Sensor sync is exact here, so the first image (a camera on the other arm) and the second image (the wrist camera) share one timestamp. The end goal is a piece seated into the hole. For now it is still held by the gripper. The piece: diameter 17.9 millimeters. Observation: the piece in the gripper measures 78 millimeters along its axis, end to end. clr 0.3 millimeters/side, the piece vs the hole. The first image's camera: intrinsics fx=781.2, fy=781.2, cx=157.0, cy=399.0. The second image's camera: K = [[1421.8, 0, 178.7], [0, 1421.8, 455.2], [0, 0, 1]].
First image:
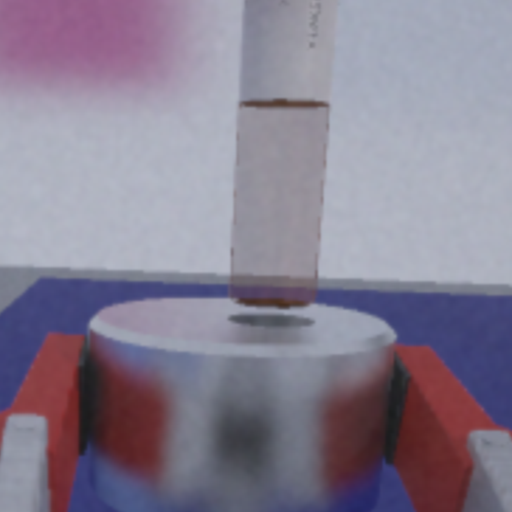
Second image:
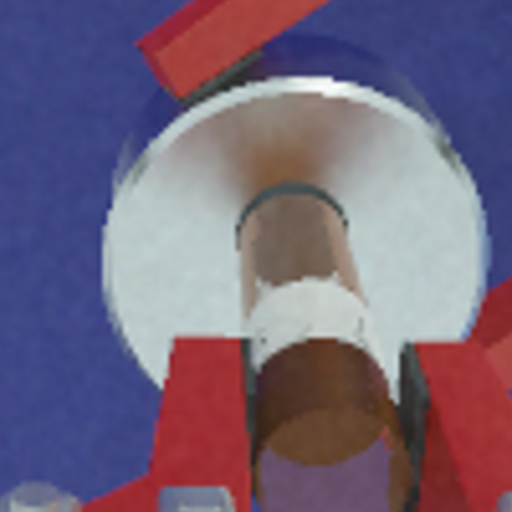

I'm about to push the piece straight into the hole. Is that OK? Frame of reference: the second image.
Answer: Yes. It's lined up and straight, so push it straight in.
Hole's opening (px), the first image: (270, 320)
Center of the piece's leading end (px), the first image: (271, 303)
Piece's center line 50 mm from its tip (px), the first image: (287, 43)
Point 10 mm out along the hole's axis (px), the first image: (273, 272)
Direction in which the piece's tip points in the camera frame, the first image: [-0.02, 0.97, 0.26]
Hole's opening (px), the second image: (292, 236)
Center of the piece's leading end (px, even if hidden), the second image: (292, 245)
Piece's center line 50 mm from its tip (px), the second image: (314, 374)
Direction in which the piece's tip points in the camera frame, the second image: [0.01, -0.47, 0.88]
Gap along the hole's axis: 4 mm
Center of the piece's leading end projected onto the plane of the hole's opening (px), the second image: (291, 237)
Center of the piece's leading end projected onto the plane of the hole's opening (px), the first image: (270, 319)
